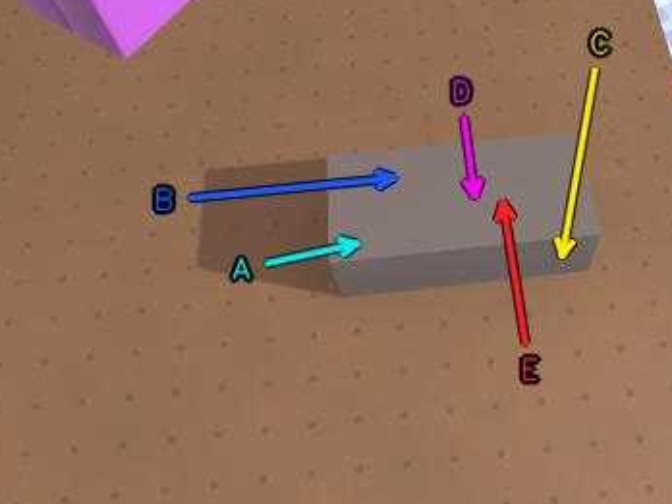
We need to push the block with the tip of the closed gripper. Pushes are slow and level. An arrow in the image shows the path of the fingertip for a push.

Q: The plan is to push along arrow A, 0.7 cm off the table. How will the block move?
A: It slides along with almost no turn.

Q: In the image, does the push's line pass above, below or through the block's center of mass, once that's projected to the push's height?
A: Through it

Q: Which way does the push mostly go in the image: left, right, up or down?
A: right

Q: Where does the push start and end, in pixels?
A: From (267, 263) to (356, 243)
